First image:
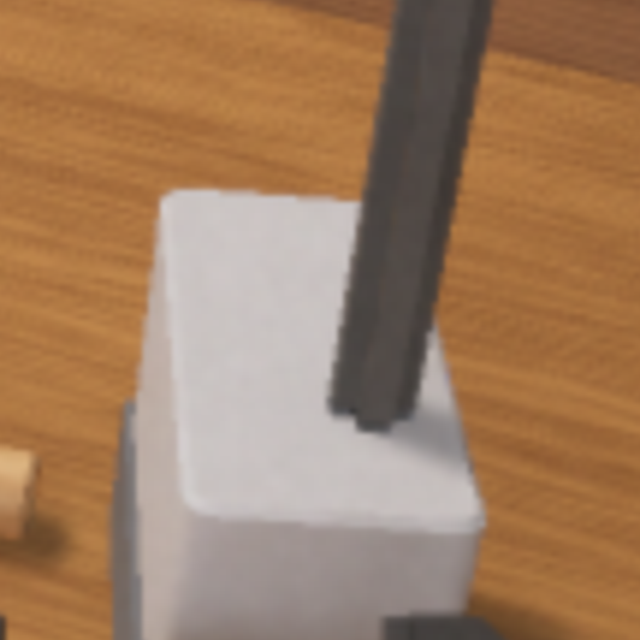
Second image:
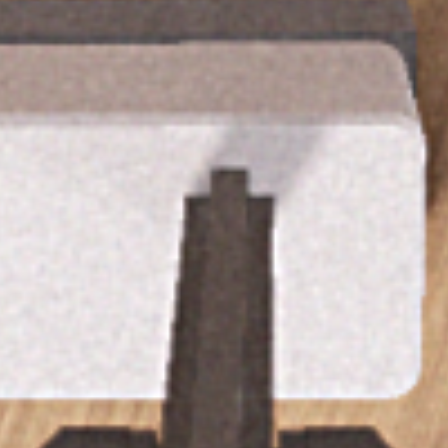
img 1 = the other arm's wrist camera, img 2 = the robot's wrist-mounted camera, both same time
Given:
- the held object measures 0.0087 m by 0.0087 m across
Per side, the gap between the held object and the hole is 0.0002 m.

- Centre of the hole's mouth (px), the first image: [370, 409]
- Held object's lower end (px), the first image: [371, 401]
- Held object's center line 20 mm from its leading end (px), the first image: [402, 233]
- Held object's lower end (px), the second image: [229, 214]
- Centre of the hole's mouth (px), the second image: [229, 212]
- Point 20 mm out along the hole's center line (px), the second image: [226, 276]
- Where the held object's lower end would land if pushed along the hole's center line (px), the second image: [229, 212]
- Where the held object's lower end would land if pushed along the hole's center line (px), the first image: [370, 409]
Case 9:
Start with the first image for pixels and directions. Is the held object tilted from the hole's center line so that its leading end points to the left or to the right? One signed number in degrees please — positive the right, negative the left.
0
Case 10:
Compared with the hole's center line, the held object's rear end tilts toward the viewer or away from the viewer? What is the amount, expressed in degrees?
0°
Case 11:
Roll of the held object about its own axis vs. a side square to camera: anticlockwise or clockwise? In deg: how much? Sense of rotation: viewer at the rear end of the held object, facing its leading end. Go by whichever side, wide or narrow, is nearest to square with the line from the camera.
Can't tell exactly from this view: somewhere between 4° clockwise and 27° anticlockwise. I'd look again from closer, or from another side.
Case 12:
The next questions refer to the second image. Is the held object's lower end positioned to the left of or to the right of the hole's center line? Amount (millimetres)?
0.0 mm
